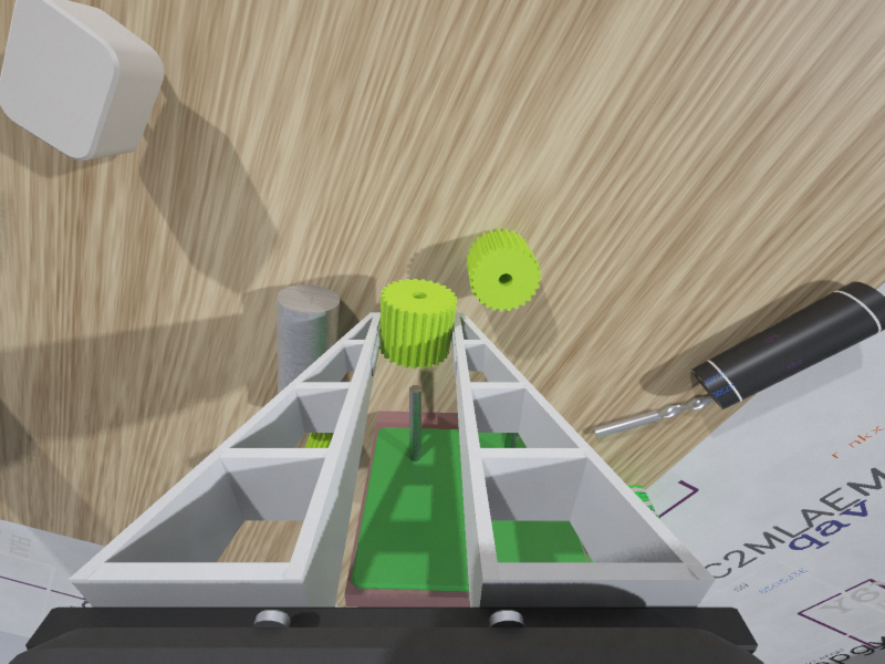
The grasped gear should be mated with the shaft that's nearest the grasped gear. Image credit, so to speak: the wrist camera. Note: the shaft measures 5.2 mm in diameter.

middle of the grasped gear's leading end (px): (414, 347)
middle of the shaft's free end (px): (415, 388)
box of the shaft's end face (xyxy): [409, 384, 421, 392]
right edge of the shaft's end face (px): (421, 388)
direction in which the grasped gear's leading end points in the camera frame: [-0.10, 0.84, 0.53]
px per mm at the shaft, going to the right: 2.4
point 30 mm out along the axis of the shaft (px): (415, 326)
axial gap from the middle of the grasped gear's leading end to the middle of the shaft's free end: 2.11 cm
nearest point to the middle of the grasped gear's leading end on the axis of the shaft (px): (415, 346)
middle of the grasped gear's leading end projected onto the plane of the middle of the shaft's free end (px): (414, 390)
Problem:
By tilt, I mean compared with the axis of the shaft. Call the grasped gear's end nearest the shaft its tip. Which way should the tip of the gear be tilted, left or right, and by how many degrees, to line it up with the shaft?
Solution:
Right, 4 degrees
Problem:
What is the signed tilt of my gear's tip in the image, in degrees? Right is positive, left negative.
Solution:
-4°
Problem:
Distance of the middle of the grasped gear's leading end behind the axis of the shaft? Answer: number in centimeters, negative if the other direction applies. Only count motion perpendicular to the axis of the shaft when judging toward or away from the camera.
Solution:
-0.10
